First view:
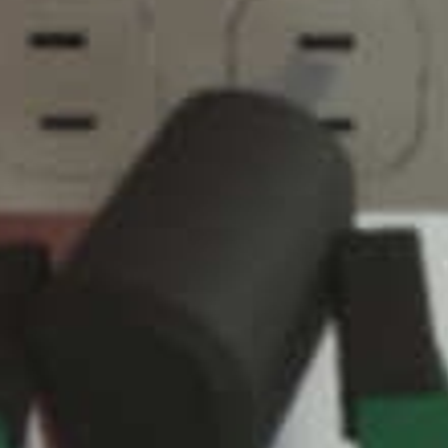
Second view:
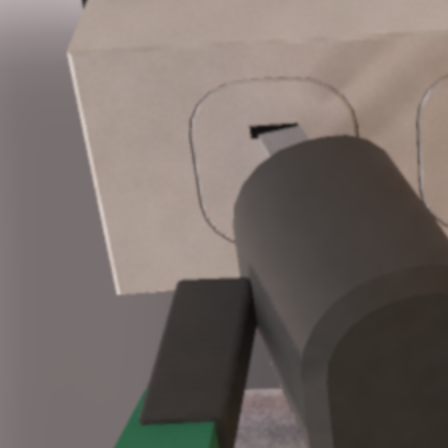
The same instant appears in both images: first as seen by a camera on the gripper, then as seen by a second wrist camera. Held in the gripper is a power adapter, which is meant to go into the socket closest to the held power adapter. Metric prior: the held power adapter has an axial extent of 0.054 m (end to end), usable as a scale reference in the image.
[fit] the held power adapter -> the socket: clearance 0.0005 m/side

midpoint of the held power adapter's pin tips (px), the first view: (318, 104)
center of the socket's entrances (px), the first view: (326, 84)
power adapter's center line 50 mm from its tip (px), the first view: (147, 393)
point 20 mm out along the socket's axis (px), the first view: (322, 180)
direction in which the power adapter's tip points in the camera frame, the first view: [0.30, -0.51, 0.80]
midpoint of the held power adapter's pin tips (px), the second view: (283, 170)
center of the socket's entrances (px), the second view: (278, 166)
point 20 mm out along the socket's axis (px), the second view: (272, 246)
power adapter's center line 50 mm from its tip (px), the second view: (399, 374)
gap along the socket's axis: 2.9 mm
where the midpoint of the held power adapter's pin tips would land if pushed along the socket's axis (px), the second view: (284, 159)
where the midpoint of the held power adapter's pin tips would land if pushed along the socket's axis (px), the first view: (318, 91)
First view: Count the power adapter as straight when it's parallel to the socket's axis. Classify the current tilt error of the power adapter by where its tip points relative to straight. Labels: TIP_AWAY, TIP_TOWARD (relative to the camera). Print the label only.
TIP_TOWARD
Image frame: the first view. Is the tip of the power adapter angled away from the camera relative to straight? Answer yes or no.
no
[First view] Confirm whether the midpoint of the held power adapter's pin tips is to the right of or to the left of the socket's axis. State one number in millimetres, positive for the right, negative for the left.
-1.0
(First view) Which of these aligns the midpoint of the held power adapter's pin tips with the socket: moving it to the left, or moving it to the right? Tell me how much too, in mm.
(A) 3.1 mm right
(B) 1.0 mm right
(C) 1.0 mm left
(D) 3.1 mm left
B
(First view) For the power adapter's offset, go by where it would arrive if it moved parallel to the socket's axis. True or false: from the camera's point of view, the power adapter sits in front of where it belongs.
False
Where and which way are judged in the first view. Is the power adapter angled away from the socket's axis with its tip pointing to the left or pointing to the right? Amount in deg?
right, 18°
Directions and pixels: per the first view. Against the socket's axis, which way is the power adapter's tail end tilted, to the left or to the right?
left
